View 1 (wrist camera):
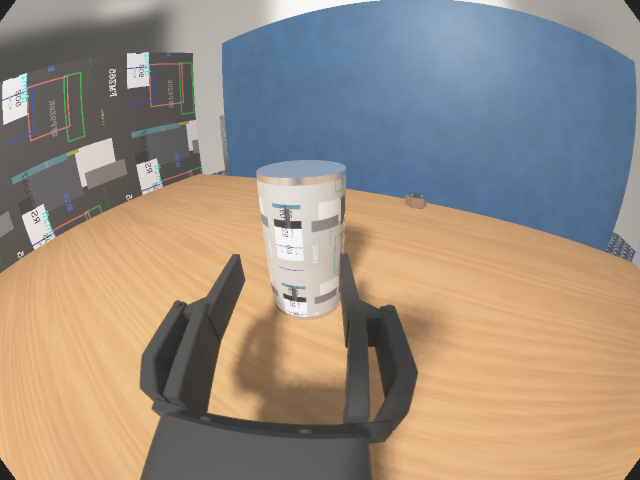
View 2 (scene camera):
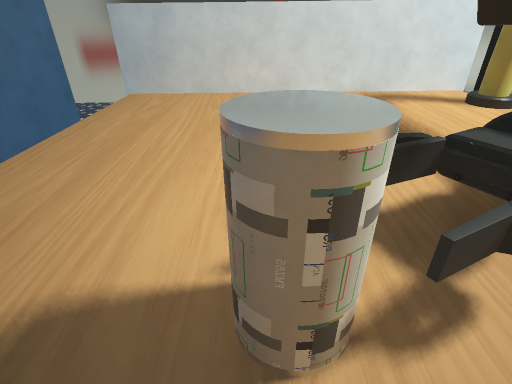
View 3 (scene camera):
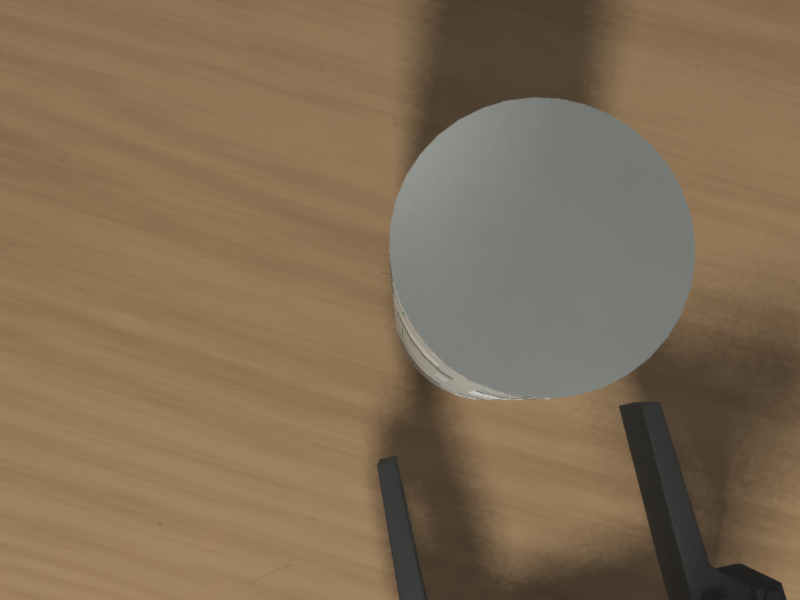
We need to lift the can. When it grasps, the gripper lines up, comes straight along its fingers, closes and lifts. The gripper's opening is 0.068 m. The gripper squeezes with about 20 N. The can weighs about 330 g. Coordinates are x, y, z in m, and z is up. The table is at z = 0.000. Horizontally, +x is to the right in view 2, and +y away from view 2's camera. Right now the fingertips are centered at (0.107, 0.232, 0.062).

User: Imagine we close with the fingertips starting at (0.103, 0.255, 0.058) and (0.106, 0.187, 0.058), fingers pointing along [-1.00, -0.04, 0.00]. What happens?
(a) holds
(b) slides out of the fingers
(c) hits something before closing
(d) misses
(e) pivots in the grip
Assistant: d
